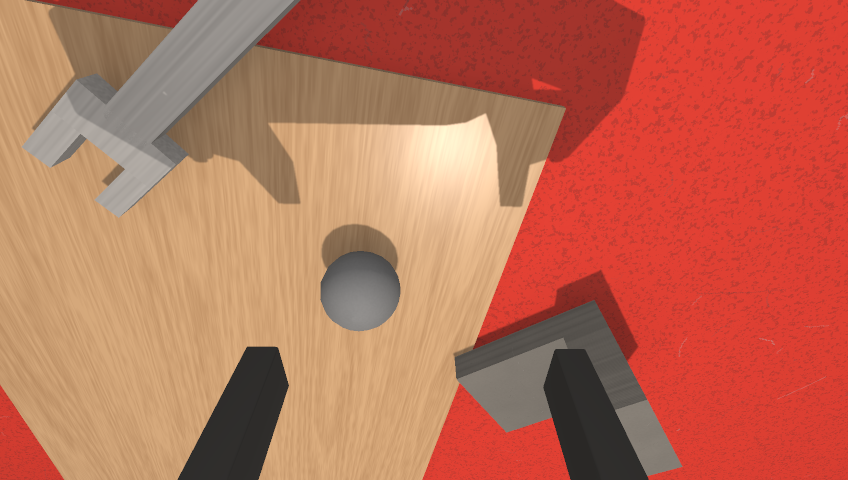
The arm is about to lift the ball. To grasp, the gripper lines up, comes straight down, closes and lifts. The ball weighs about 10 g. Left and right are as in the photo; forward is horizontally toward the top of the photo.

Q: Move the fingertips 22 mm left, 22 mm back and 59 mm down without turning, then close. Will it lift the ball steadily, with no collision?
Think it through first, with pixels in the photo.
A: Open fingertips: (281, 286) and (450, 287)
Their height above the table: 8 mm
Way in: clear.
The fingers overlap it by 24 mm from their tips.
Width at the pads: 31 mm
Once gripped, the pads press on it head-on.
Weight: about 10 g
Center of mass: (360, 290), 5 mm horizontally from the middle of where it's gripped
The pads can hold that.
Answer: Yes

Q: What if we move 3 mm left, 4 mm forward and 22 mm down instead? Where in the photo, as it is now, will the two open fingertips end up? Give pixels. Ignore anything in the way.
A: (292, 301) and (522, 303)

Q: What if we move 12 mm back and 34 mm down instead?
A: (317, 311) and (517, 313)

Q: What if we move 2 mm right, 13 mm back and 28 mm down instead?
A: (319, 326) and (525, 328)
